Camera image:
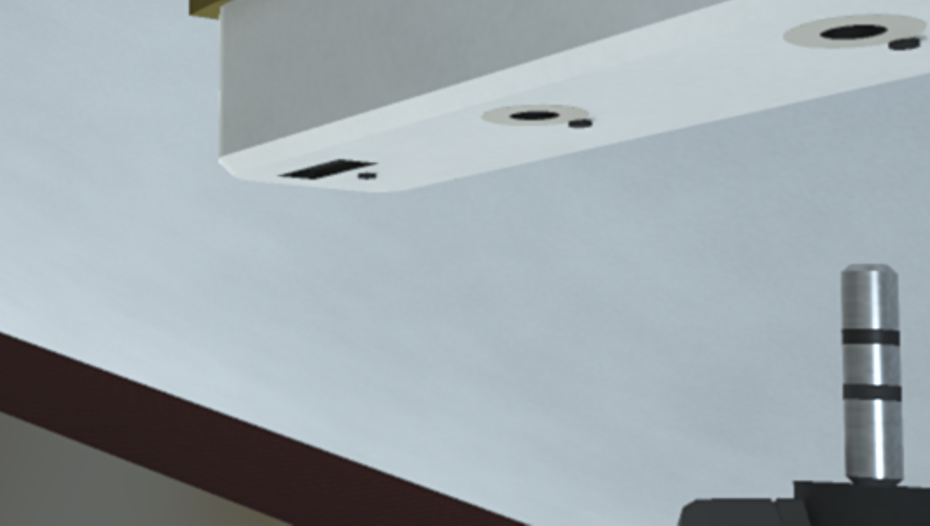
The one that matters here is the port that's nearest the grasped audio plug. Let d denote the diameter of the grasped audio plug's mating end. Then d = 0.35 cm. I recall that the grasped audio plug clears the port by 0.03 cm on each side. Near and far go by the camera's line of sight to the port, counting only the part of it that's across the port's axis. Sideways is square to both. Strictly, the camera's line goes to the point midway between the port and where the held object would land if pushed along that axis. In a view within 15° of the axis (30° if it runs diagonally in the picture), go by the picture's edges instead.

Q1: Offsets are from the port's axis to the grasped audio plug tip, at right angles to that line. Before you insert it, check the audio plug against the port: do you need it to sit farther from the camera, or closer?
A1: Closer

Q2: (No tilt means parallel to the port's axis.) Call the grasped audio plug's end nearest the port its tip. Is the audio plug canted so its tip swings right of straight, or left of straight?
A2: Right

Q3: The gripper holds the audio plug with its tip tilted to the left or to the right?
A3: The tip is tilted to the right.
